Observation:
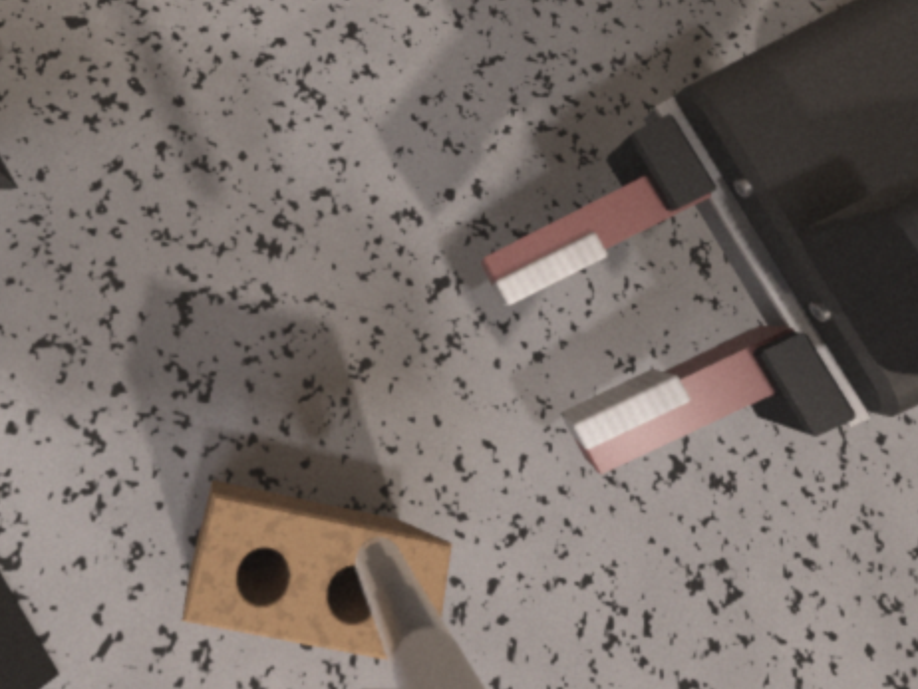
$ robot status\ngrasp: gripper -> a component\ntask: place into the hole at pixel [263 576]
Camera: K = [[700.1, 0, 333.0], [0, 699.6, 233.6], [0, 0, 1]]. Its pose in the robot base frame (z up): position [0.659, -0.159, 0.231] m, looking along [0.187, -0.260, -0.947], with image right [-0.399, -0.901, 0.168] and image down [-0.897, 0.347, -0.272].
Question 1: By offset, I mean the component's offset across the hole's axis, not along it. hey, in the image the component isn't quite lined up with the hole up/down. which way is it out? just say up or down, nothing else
up

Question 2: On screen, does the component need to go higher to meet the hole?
No

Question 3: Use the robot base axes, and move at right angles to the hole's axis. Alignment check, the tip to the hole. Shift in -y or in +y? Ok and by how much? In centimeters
+y, 2.01 cm

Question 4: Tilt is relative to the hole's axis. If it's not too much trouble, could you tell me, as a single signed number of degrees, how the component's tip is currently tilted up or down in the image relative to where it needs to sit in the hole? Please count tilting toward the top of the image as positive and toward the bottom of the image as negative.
+6°

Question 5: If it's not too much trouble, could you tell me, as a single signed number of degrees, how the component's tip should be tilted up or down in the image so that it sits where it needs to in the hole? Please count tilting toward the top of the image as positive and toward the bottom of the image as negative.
-6°

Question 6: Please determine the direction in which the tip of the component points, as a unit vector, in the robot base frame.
[0.05, -0.13, -0.99]

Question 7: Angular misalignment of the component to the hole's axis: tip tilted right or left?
Right

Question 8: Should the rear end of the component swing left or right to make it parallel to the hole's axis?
Right

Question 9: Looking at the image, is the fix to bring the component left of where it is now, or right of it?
The fix is to bring it left.

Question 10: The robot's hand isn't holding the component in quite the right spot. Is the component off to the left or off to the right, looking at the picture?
It's off to the right.

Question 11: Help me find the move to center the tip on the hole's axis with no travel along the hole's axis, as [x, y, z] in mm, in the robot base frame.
[0.8, 20.1, 0.0]

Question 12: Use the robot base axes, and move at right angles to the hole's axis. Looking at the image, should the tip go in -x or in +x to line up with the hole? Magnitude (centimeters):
+x, 0.08 cm

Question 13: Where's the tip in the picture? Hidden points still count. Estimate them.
[378, 560]

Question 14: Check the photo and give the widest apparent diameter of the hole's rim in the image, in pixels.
59 px

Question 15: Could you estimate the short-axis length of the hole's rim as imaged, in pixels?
53 px

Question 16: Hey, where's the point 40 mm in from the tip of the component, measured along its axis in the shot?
[420, 649]

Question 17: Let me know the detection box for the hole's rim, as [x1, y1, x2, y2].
[236, 547, 289, 606]

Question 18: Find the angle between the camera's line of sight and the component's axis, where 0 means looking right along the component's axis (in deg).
17°

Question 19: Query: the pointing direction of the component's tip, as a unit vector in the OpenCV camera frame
[-0.07, 0.18, 0.98]

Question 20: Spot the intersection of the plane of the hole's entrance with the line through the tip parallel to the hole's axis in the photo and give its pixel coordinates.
[347, 537]

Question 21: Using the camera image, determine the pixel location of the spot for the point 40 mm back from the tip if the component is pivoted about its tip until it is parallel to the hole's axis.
[449, 613]
